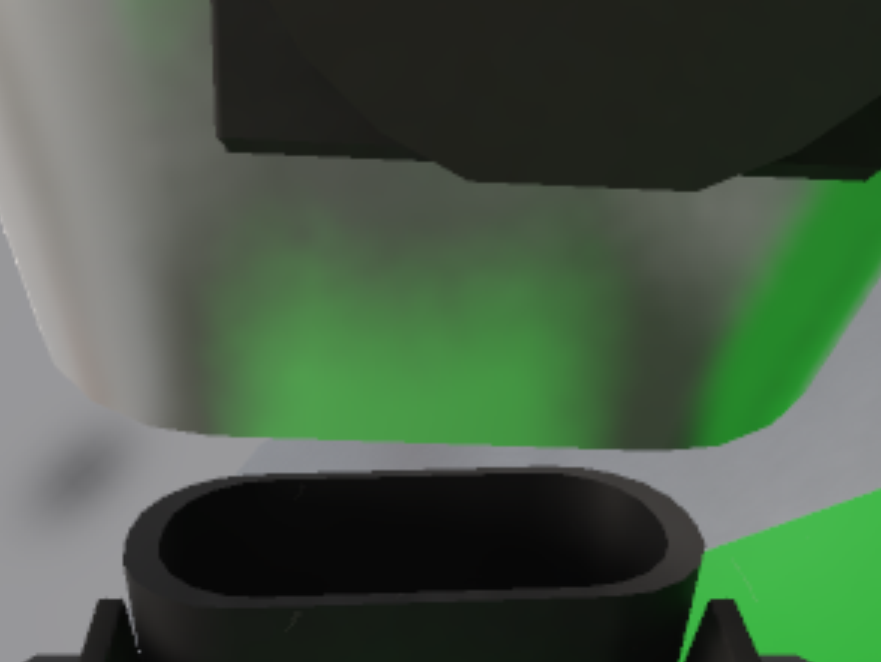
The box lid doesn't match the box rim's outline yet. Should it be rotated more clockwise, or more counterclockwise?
It should be rotated more counterclockwise.
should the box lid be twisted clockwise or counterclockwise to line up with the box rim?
counterclockwise
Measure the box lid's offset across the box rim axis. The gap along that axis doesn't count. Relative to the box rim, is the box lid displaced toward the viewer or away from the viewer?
Away from the viewer
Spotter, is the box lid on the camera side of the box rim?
No
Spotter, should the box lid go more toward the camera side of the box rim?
Yes
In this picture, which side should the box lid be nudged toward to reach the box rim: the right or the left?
It should be nudged toward the left.
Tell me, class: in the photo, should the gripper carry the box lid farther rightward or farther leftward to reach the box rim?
It should carry it farther leftward.
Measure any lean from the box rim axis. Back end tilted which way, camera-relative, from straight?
Toward the camera.
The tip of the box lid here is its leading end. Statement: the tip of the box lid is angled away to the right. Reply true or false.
false
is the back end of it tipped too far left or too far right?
right
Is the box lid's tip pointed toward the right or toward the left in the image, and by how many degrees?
Toward the left, 4°
